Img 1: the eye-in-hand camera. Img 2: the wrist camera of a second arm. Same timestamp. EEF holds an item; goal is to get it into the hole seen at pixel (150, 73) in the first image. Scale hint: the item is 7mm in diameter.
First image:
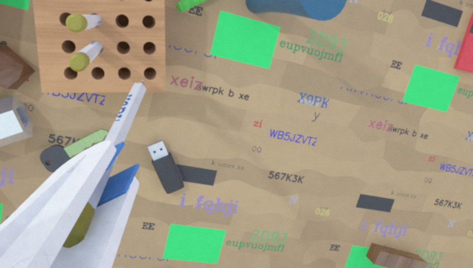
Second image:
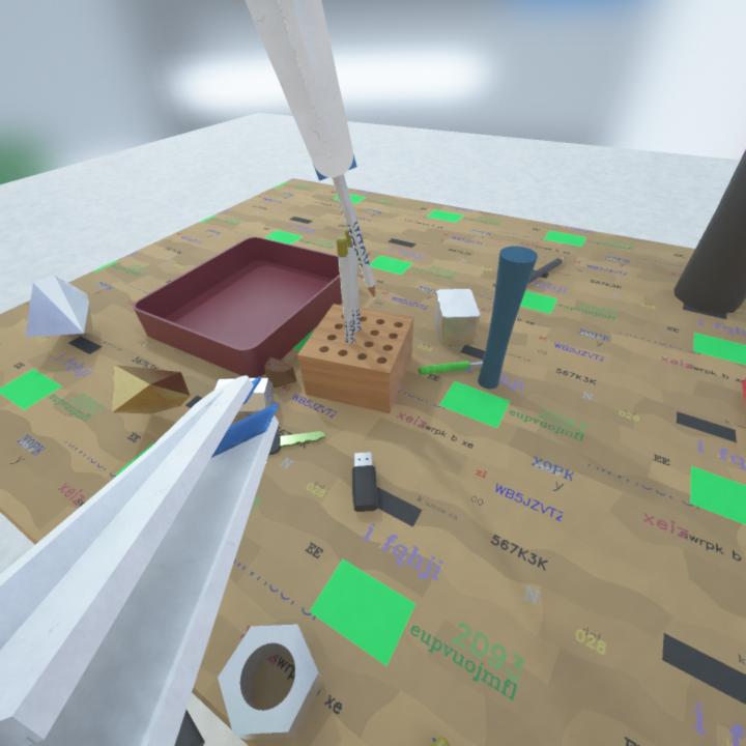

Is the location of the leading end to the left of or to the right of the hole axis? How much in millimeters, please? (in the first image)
5 mm left

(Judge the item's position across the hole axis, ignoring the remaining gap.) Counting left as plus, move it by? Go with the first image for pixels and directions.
-5 mm

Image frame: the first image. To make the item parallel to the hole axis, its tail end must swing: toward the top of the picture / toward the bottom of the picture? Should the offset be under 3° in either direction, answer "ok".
up

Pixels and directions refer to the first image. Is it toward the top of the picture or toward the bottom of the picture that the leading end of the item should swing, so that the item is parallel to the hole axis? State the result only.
down

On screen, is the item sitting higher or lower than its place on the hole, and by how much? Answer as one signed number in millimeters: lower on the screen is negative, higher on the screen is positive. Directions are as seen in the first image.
+3 mm

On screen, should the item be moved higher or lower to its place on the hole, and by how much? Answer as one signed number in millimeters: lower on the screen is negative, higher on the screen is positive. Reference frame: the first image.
-3 mm

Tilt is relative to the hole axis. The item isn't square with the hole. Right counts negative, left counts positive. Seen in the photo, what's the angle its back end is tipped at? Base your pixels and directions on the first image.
10°

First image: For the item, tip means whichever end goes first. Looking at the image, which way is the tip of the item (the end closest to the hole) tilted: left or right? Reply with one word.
right
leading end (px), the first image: (142, 80)
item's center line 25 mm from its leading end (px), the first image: (134, 98)
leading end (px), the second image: (375, 299)
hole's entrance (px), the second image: (381, 360)
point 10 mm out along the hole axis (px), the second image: (381, 349)
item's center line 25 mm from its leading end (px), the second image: (365, 268)
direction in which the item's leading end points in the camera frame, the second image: [0.24, 0.63, 0.74]
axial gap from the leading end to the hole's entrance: 49 mm
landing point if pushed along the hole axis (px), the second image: (376, 356)
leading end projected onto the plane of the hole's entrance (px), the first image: (141, 68)
